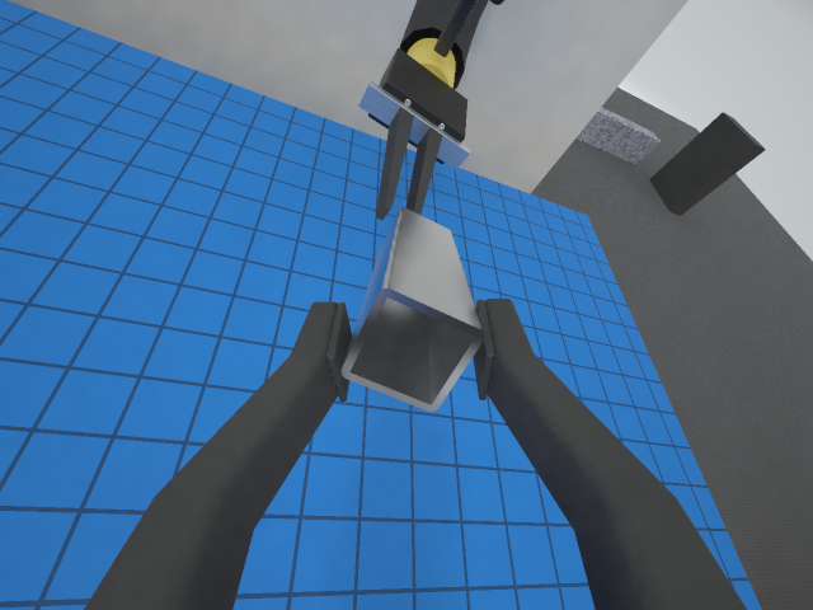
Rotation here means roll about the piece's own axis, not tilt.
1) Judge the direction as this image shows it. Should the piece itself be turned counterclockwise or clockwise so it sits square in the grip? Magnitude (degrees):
counterclockwise, 28°
